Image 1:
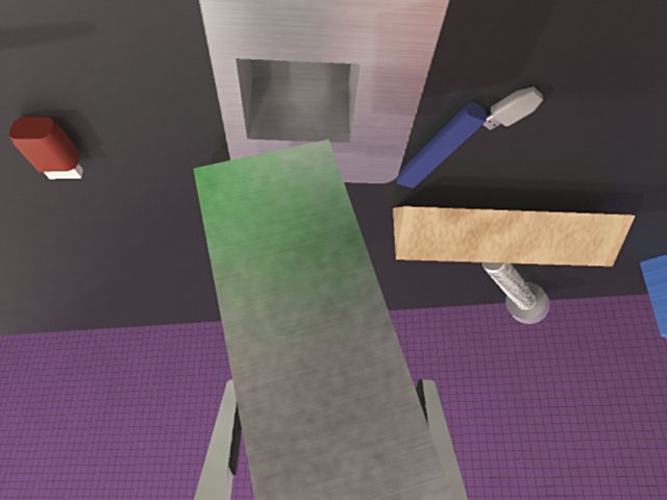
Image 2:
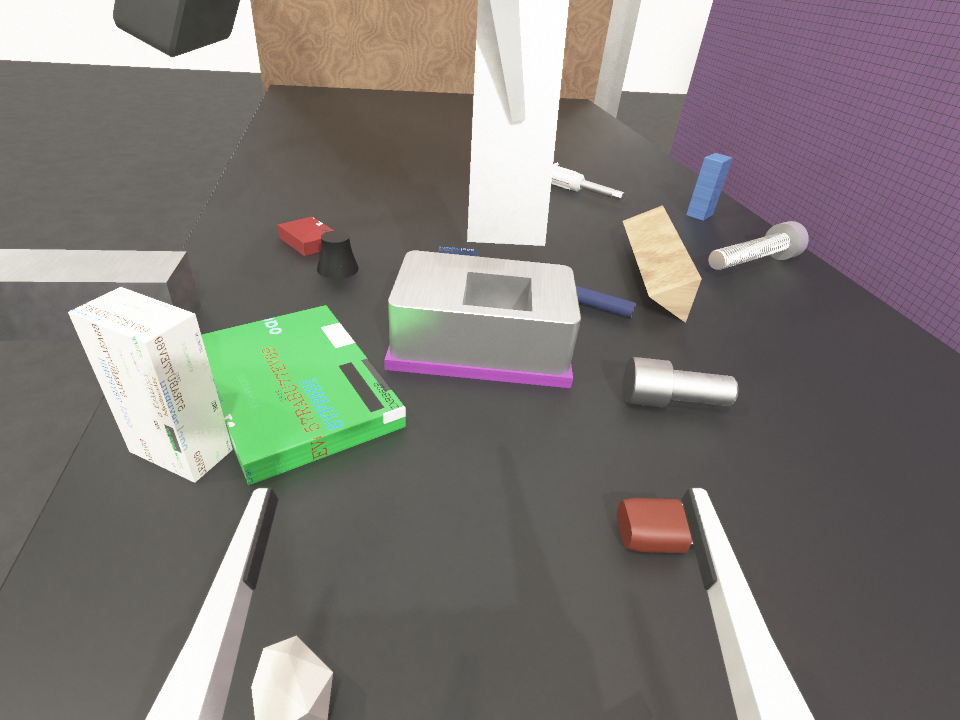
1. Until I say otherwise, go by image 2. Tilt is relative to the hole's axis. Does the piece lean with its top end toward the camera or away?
away
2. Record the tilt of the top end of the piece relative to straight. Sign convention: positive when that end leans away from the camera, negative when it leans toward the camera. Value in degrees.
15°
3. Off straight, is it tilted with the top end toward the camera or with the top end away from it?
Top away
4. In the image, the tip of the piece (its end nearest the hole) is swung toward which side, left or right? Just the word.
right
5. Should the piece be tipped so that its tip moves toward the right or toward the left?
Its tip should move toward the left.
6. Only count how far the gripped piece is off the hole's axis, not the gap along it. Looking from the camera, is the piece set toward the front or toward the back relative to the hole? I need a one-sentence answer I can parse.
It is set toward the front.
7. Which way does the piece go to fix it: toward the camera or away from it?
Away from the camera, 8 mm.
